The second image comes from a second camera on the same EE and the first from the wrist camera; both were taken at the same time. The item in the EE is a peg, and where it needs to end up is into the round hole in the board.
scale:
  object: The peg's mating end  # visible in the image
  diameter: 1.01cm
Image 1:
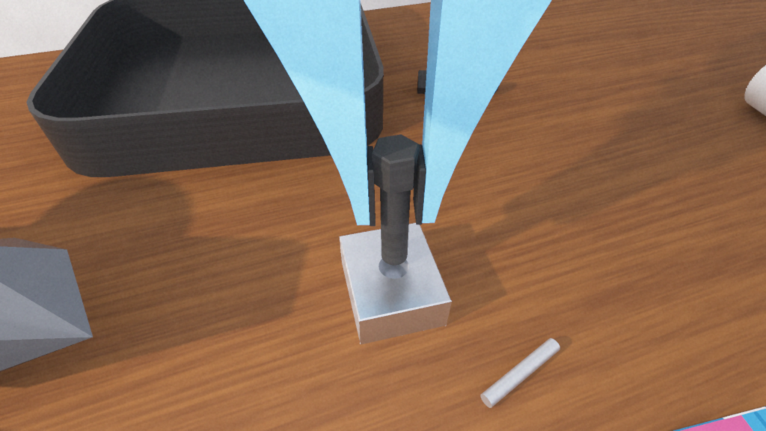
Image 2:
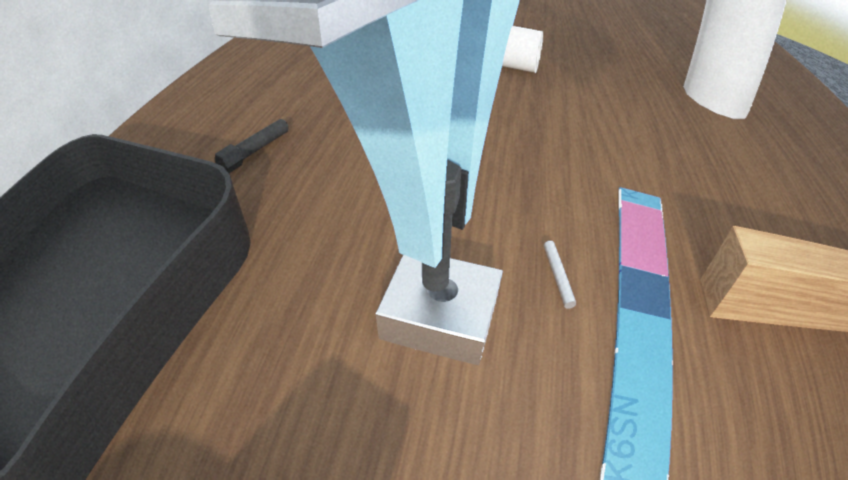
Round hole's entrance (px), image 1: [393, 266]
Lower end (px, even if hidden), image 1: [394, 257]
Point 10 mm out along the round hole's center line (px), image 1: [394, 249]
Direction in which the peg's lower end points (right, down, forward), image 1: [0.01, 0.70, 0.72]
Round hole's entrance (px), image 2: [442, 289]
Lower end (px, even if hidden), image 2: [435, 283]
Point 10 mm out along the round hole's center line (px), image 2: [444, 272]
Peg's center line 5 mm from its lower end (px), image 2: [435, 274]
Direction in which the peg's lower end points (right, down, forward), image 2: [0.01, 0.70, 0.72]
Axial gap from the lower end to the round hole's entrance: 1.2 mm
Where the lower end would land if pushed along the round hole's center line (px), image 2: [435, 285]
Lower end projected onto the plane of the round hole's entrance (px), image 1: [394, 259]
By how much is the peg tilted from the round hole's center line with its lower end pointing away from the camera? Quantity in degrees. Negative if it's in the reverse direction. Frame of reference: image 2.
1
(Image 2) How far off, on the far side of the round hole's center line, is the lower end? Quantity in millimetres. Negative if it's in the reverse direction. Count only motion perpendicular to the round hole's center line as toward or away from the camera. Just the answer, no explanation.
1.8
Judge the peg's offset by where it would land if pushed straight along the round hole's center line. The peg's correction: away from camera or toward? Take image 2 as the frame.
Toward the camera.
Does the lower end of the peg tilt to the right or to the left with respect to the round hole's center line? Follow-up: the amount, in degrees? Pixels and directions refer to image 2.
1 degree right
